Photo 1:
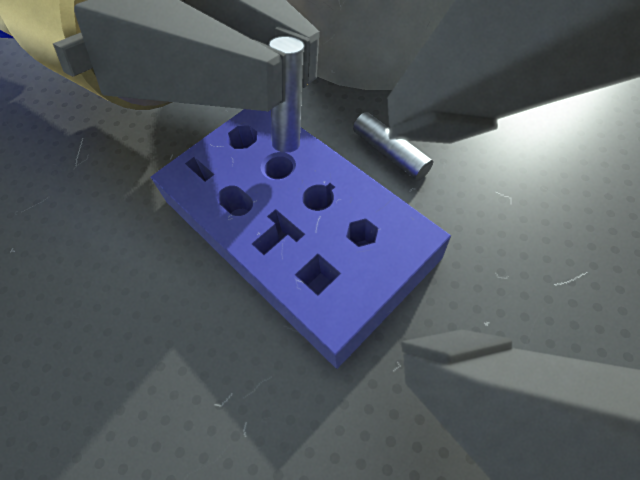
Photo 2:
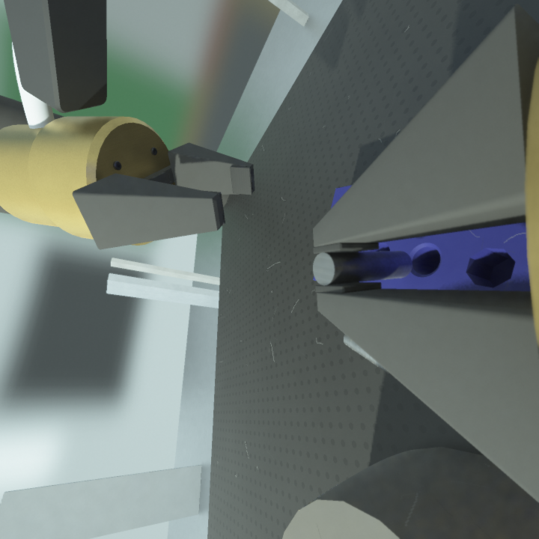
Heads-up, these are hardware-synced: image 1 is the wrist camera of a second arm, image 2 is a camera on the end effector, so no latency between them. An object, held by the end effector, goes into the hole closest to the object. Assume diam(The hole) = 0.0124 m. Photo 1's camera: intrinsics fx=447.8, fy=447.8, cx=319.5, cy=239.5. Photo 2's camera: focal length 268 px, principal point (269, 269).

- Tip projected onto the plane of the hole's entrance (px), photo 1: (289, 162)
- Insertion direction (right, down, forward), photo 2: [0.87, 0.19, 0.45]
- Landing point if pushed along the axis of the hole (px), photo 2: (416, 269)
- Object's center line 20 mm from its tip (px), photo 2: (365, 266)
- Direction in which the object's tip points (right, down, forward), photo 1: [-0.06, 0.66, 0.75]

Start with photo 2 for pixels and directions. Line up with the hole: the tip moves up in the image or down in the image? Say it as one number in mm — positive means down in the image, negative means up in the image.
-5

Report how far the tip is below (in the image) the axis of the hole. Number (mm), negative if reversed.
+5

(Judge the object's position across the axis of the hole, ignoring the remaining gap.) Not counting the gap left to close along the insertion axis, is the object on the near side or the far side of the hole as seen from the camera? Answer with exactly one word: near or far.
far

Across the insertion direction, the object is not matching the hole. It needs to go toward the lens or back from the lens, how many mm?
Toward the lens, 1 mm.

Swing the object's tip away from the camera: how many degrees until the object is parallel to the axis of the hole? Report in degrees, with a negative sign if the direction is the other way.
-5

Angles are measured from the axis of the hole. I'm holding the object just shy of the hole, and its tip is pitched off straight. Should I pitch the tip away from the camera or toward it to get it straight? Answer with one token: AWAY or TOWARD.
TOWARD
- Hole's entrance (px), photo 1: (278, 165)
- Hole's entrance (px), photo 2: (423, 259)

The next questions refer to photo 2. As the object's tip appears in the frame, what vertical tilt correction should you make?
Tip tilted down

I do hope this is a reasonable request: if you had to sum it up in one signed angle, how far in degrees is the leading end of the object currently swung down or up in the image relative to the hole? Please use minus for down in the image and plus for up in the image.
+13°
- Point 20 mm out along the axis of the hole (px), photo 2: (392, 249)
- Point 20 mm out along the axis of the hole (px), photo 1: (270, 133)
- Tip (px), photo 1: (285, 143)
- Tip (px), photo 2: (399, 264)
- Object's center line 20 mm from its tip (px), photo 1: (286, 99)

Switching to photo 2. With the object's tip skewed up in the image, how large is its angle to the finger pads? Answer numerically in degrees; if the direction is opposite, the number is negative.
0
